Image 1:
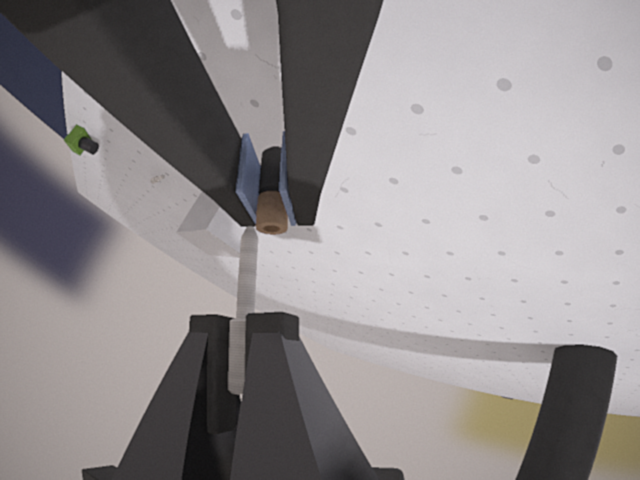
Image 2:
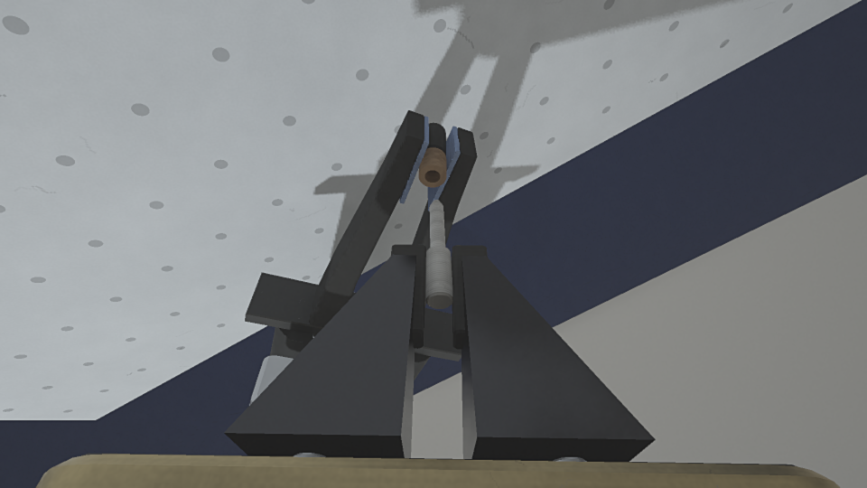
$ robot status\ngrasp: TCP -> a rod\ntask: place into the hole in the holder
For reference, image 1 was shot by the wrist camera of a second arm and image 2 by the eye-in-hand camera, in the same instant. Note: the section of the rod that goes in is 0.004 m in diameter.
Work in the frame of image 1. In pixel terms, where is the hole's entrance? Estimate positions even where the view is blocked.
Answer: [271, 228]
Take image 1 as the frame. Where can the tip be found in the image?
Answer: [250, 228]
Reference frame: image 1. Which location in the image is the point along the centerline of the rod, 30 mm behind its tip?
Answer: [244, 361]
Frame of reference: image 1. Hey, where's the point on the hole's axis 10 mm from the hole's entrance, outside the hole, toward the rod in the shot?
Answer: [270, 267]
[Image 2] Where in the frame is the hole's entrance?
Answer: [432, 176]
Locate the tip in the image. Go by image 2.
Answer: [436, 202]
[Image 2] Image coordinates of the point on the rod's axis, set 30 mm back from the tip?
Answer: [439, 280]
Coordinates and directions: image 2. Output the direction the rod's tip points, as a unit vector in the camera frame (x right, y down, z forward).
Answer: [-0.02, -0.71, 0.71]
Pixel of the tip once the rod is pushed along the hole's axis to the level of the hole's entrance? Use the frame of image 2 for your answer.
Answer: [436, 196]
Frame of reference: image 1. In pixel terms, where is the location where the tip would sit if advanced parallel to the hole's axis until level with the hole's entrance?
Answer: [251, 218]
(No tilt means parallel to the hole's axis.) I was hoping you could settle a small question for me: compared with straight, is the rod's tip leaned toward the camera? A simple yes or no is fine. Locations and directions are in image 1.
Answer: Yes
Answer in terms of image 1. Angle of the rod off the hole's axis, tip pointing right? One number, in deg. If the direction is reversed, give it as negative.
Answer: 0
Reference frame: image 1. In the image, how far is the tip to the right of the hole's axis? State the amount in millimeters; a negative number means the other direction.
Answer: -5.1
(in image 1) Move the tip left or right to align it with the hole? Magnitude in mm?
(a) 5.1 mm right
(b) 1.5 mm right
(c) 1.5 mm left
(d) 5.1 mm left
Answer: a
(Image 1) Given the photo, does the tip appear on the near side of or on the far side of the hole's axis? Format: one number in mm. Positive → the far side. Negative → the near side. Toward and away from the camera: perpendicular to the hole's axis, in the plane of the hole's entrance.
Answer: -5.8
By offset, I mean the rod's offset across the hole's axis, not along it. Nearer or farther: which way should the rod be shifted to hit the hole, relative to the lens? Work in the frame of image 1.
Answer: Farther
